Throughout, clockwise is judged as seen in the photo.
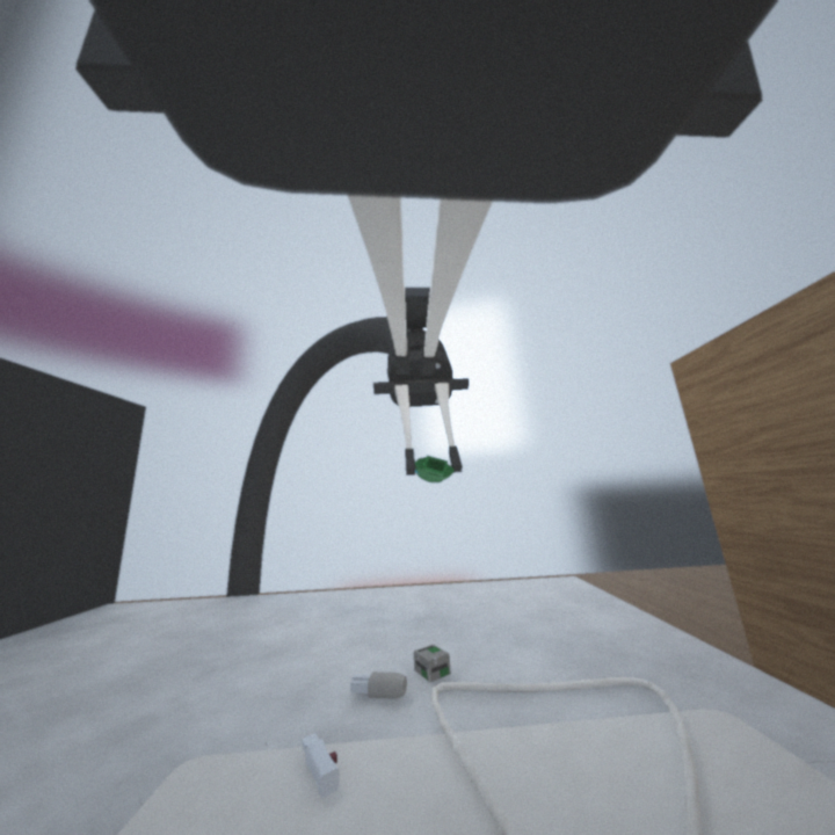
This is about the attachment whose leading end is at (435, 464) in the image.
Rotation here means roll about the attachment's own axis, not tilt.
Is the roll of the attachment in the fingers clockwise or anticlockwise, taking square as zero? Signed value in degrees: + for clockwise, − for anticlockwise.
19
